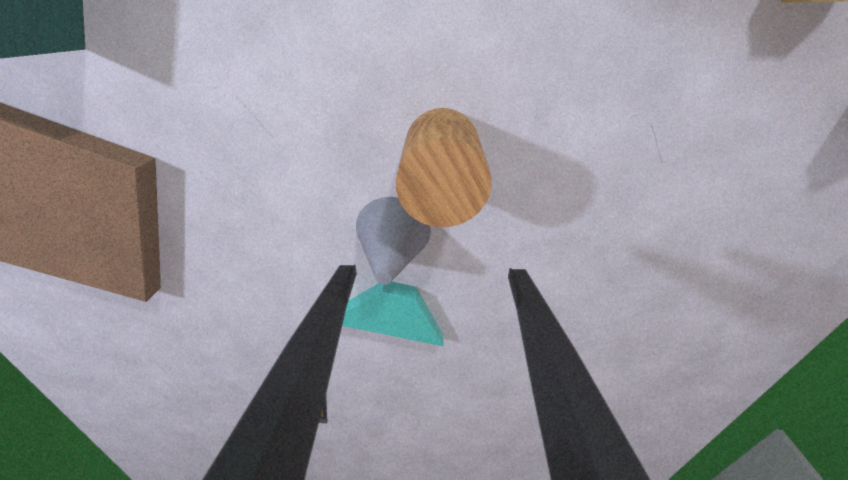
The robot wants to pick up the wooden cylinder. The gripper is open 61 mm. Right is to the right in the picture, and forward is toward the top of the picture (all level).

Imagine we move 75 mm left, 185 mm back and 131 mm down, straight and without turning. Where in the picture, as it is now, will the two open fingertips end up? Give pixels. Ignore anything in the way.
[330, 326] and [388, 327]

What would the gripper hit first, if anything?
Nothing

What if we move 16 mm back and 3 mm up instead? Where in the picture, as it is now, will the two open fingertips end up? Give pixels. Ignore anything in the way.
[359, 302] and [504, 305]

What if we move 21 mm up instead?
[344, 307] and [519, 311]

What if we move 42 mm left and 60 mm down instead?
[303, 198] and [413, 200]

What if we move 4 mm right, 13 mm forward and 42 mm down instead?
[378, 193] and [504, 195]

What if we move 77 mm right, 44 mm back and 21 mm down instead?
[519, 311] and [638, 314]

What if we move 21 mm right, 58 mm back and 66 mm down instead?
[417, 274] and [509, 276]

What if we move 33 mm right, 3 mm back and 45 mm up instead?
[436, 376] and [646, 383]

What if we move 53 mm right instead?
[488, 271] and [643, 275]
